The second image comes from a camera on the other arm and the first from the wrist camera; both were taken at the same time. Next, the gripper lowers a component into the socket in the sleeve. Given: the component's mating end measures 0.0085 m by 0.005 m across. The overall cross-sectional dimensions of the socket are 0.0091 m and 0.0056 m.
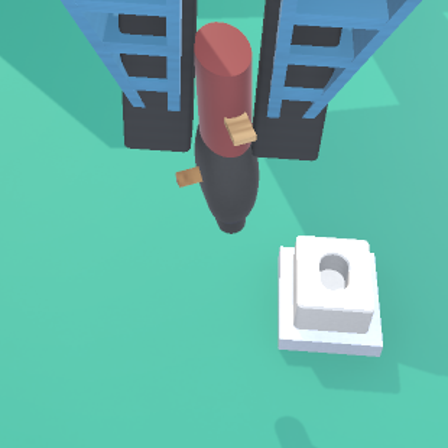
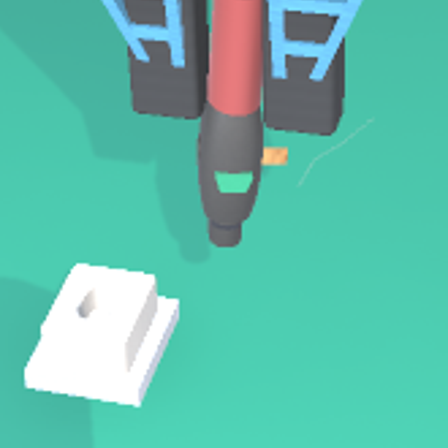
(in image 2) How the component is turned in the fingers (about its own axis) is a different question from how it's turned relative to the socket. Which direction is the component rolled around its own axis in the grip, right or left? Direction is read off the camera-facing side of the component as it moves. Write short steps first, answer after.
Across its leading end, its midline runs from [208, 233] to [239, 233]
Square in the fingers, that would run from [209, 230] to [238, 236]
So it's rolled about 21° right
Answer: right

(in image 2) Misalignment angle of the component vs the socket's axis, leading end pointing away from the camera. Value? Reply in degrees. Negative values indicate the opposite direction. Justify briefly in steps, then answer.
If it were straight, the component would be seen about 52° from end-on
It's seen about 58° from end-on
Its back end leans 58 - 52 = 6° away from the camera, so its leading end points towards the camera
Answer: -6

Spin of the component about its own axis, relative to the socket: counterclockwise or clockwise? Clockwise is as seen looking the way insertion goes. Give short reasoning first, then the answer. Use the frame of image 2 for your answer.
Across its leading end, its midline runs from [208, 233] to [239, 233]
Matched to the socket, that would run from [209, 230] to [238, 236]
So it's rolled about 21° counterclockwise
Answer: counterclockwise

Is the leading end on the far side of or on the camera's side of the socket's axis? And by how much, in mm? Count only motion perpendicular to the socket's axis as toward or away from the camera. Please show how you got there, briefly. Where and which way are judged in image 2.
Image 2: leading end at [223, 233], socket at [98, 301]
Image 1: leading end at [228, 215], socket at [334, 271]
Let g be the gap along the axis, d the offset away from image 2's camera, and s the offset to the right in image 2
s ≈ 20.9 mm
In image 2 it looks 8.3 mm out along the axis: 0.77 g + 0.64 d - 0.03 s = 8.3
In image 1 it looks 5.3 mm out along the axis: 0.64 g - 0.65 d - 0.41 s = 5.3
Solving: g = 16.1 mm, d = -5.5 mm
Answer: camera's side, 5.5 mm

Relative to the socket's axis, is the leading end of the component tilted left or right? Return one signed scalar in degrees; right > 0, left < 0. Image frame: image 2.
-6

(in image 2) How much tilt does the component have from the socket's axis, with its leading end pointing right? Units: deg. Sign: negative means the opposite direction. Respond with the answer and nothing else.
-6

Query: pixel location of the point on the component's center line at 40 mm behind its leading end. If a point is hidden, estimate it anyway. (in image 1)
[222, 55]

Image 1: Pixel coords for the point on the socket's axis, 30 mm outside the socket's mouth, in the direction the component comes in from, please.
[360, 162]

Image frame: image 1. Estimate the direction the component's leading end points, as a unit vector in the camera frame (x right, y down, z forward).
[0.06, 0.59, 0.81]

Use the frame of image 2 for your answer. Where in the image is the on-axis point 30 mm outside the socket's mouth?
[81, 150]

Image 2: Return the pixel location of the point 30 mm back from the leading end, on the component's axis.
[237, 56]

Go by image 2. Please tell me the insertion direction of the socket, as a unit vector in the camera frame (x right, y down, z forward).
[0.07, 0.70, 0.71]

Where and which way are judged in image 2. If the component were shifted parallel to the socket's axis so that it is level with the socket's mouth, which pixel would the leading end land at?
[227, 312]

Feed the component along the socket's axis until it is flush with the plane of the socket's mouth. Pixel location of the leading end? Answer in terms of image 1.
[223, 271]

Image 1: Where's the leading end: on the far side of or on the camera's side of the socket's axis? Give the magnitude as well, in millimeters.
camera's side, 4.5 mm

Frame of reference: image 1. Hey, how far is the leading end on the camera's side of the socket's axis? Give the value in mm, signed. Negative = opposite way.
4.5

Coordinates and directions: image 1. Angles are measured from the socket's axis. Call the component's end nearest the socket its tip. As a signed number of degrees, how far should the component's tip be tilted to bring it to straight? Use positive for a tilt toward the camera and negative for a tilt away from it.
+7°

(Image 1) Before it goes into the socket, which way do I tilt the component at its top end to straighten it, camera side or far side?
Far side

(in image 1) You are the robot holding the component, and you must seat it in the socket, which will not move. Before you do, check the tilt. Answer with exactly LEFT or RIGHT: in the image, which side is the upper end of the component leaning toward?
LEFT

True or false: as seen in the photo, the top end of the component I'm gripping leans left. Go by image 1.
True
